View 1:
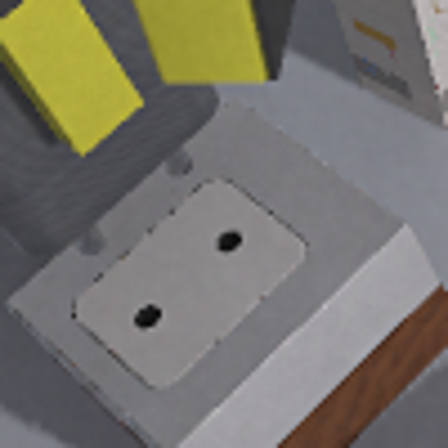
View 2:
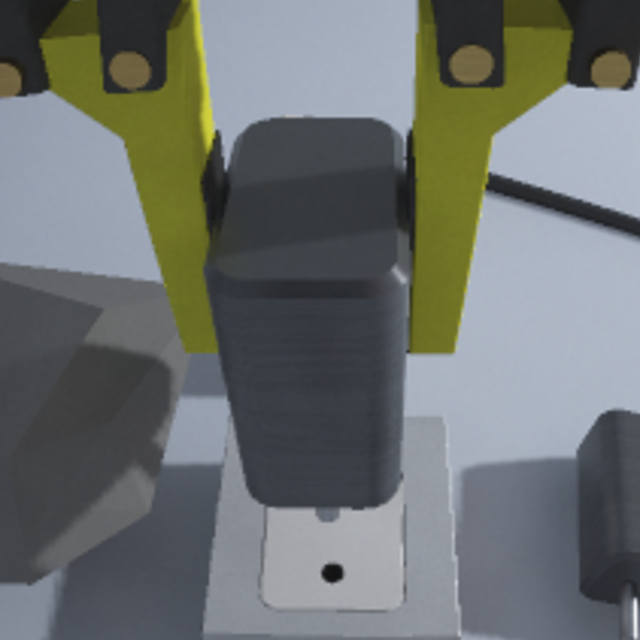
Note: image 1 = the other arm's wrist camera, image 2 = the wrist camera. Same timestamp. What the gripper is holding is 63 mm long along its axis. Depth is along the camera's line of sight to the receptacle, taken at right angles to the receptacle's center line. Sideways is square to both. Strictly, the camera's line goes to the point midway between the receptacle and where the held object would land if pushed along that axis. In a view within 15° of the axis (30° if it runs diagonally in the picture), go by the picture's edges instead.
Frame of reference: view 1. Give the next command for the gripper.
It's lined up and straight, so slide it straight in.
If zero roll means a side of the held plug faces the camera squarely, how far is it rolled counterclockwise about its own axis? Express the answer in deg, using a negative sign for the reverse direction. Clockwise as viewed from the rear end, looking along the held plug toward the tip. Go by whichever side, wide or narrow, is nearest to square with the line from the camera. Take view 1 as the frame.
+11
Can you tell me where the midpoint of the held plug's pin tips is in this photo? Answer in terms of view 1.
(138, 207)
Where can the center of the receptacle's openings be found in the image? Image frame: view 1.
(188, 278)
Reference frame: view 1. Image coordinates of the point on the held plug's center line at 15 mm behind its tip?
(102, 156)
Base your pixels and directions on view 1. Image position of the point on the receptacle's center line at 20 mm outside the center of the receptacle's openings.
(144, 217)
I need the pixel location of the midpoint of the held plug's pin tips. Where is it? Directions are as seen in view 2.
(329, 470)
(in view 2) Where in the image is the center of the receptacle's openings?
(334, 532)
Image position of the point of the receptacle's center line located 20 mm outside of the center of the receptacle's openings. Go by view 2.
(330, 479)
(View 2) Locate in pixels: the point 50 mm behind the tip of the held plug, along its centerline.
(316, 265)
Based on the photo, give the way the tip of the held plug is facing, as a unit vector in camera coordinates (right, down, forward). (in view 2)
[0.00, 0.70, 0.71]
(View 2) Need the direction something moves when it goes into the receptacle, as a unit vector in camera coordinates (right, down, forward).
[0.00, 0.70, 0.71]
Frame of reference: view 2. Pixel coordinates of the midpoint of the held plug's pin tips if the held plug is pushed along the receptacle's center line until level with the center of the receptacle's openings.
(334, 532)
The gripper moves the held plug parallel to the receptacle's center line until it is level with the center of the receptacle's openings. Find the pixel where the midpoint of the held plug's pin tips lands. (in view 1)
(189, 278)
